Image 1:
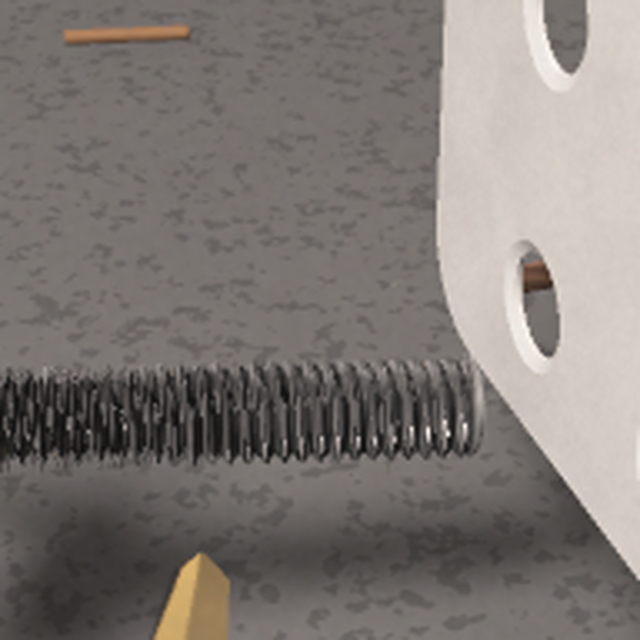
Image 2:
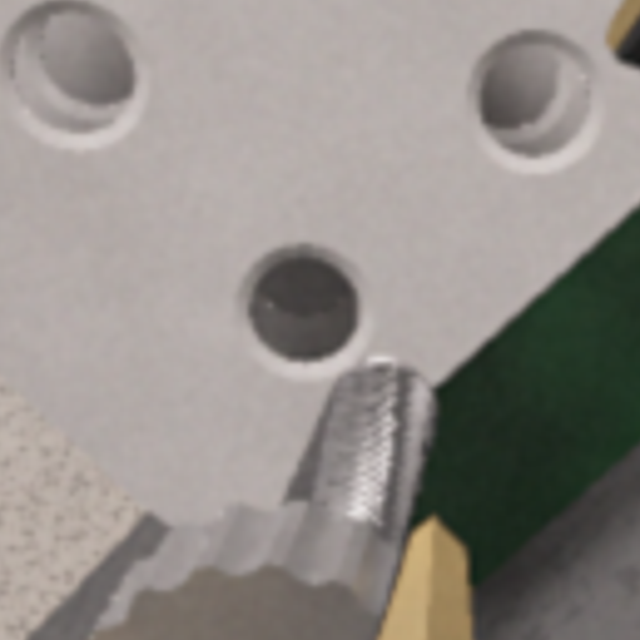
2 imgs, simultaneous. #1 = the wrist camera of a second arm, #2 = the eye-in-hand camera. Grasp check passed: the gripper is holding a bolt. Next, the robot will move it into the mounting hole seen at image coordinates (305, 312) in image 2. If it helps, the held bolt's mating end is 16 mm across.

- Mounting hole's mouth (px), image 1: [531, 307]
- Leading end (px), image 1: [472, 406]
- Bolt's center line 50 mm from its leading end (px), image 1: [142, 415]
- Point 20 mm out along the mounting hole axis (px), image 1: [406, 329]
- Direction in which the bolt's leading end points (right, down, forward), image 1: [0.97, -0.04, 0.23]
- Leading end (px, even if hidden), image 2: [384, 407]
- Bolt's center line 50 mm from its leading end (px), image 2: [333, 547]
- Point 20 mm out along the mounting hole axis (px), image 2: [307, 346]
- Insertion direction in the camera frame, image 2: [-0.18, -0.35, 0.92]
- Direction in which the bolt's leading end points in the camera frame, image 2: [0.00, -0.41, 0.91]
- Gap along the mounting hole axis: 8.6 mm
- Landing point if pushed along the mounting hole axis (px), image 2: [380, 391]
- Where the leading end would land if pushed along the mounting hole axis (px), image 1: [523, 396]
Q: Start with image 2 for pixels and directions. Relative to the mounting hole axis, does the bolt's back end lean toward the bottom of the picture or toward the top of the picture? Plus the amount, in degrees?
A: Down, 3°
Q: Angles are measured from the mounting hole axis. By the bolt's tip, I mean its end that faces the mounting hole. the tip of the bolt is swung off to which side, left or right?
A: right
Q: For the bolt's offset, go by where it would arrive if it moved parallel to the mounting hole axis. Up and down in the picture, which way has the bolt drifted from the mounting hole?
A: Down
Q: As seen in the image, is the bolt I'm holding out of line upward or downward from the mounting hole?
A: downward
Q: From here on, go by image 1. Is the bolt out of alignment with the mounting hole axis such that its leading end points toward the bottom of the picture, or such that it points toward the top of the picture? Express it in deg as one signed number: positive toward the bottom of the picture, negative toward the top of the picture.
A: 9
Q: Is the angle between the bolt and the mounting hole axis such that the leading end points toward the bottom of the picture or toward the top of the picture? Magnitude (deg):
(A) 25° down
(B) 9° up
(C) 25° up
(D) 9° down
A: D
